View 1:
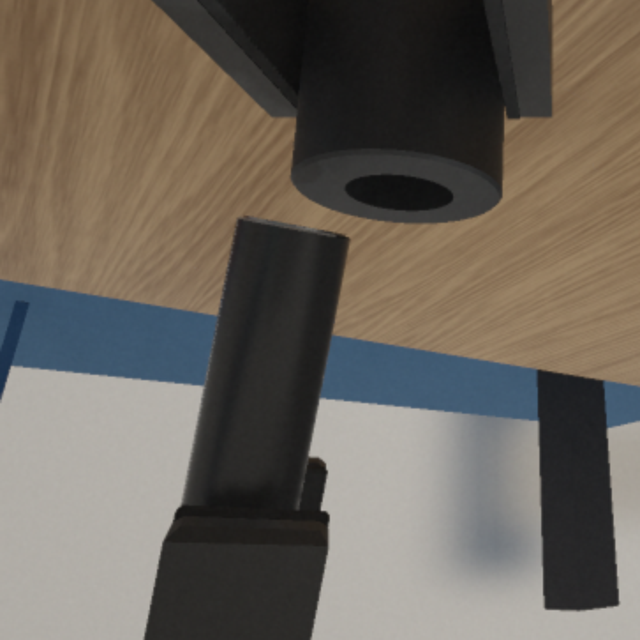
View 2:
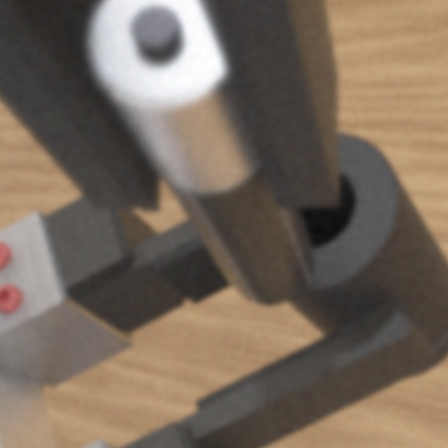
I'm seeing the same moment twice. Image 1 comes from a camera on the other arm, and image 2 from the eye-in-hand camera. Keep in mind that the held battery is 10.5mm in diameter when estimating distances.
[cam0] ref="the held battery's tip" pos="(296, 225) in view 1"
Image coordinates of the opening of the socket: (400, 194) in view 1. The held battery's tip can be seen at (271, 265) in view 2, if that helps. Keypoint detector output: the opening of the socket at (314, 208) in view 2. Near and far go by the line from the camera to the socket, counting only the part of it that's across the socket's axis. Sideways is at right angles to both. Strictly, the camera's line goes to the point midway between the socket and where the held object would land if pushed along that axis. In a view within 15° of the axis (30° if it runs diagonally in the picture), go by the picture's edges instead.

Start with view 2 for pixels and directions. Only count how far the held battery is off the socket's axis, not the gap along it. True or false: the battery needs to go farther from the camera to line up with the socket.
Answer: True

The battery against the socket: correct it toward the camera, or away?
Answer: away

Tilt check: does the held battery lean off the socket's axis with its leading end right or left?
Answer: Left

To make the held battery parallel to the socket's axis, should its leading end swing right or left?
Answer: Right

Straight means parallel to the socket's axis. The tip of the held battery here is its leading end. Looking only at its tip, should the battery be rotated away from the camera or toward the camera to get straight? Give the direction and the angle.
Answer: Toward the camera, 14°

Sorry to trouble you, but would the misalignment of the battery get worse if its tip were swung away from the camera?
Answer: Yes
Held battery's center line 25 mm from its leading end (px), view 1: (247, 476)
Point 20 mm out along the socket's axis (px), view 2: (239, 116)
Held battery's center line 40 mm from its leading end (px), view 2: (176, 69)
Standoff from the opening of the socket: 5.5 mm
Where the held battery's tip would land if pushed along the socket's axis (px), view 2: (291, 283)
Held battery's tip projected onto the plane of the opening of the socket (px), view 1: (301, 172)

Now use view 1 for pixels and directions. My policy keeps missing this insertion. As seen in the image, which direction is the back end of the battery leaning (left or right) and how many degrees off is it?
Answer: Left, 6 degrees

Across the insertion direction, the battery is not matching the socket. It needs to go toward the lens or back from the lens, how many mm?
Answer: Back from the lens, 3.4 mm.

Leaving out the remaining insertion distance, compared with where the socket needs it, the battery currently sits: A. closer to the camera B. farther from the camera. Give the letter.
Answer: A
